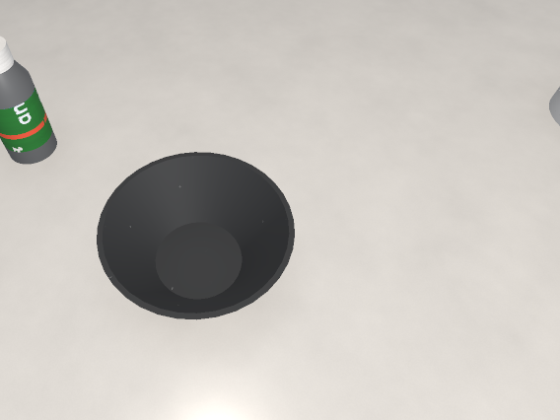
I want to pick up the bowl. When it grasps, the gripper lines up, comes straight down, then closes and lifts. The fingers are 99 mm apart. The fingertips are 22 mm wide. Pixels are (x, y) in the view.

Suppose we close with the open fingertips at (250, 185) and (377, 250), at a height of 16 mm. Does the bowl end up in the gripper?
No
